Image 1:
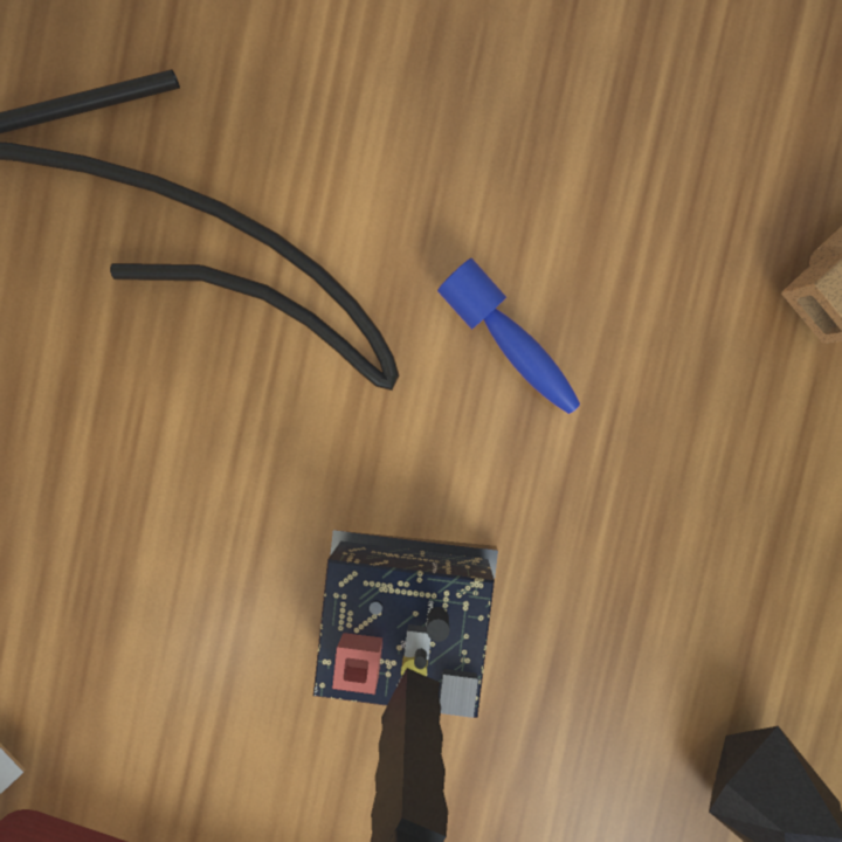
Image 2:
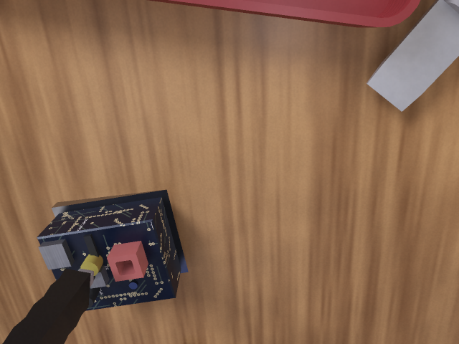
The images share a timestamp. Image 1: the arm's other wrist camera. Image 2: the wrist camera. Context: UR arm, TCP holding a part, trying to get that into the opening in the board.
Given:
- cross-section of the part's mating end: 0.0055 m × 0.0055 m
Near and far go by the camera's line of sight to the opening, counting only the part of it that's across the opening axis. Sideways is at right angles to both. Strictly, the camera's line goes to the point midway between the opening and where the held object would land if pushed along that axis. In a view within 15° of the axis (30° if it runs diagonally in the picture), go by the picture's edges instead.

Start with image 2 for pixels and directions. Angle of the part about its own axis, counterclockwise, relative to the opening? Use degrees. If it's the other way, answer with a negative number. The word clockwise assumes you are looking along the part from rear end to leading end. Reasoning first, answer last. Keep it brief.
Across its leading end, its midline runs from (79, 274) to (93, 276)
Matched to the opening, that would run from (79, 276) to (93, 274)
So it's rolled about 20° clockwise
Final answer: -20
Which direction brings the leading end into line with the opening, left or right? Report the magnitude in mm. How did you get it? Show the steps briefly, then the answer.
Leading end at (86, 275), opening at (125, 267)
Gap along the axis ≈ 1.3 mm
Pushed straight in, it lands at (88, 273)
Its miss has a component of 31.2 px left
Scale that way ≈ 2.72 px/mm
Offset = 31.2 / 2.72 = 11.5 mm
Final answer: Right, 11.5 mm
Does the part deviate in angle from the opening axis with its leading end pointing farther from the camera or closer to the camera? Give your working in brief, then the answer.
If it were straight, the part would be seen about 44° from end-on
It's seen about 43° from end-on
Its rear end leans 44 - 43 = 1° closer to the camera, so its leading end points farther from the camera
Final answer: Farther
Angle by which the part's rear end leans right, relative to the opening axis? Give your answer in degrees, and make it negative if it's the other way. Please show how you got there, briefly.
Leading end at (86, 275)
20 mm back along its center line: (57, 314)
If it were straight, that would be at (61, 318)
The difference has a component of 5.8 px left
At about 3.28 px/mm, that's 5.8 / 3.28 = 1.8 mm
Its rear end leans asin(1.8 / 20) = 5° that way, so its leading end points right
Final answer: -5
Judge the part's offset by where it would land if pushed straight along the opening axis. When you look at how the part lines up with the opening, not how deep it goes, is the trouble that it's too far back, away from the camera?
Yes
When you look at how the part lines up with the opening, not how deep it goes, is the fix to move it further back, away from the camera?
No
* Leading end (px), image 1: (410, 681)
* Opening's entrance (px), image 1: (355, 670)
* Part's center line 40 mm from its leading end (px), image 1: (407, 821)
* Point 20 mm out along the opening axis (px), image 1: (341, 718)
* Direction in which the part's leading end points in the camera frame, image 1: [-0.01, -0.12, 0.99]
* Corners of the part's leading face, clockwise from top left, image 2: (79, 268), (94, 270), (93, 282), (79, 280)
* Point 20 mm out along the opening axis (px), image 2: (107, 309)
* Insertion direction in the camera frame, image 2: [-0.02, -0.36, 0.93]
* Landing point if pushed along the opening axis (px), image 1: (411, 678)
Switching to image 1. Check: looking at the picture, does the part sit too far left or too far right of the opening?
Too far right
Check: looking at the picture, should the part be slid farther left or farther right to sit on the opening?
Farther left
